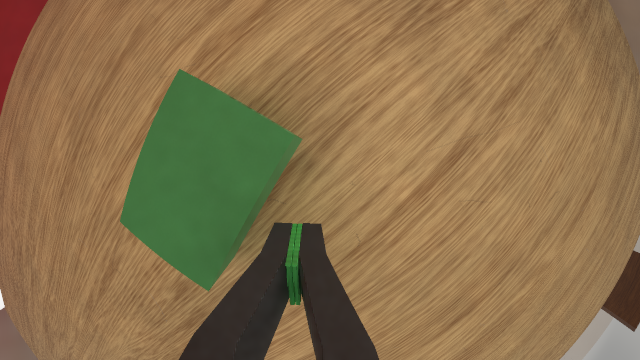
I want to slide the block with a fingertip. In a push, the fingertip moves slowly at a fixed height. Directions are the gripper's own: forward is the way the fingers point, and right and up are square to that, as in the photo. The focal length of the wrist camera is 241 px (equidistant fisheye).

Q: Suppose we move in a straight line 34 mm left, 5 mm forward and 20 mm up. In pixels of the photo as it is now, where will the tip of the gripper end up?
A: (225, 199)

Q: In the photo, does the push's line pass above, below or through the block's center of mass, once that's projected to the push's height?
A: Through it

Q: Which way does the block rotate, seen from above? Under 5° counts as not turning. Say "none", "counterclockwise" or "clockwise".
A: none

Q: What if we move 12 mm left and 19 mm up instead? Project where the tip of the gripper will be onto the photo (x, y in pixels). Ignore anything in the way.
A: (269, 207)

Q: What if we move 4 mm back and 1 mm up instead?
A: (297, 247)
